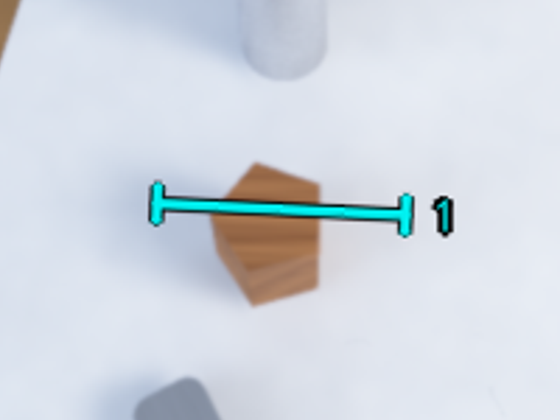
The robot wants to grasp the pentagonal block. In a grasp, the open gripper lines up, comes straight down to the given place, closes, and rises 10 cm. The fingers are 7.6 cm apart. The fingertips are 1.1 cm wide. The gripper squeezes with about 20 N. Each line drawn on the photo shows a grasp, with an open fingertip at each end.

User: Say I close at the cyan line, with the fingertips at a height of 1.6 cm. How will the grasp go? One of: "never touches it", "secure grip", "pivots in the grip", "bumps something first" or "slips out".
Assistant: secure grip
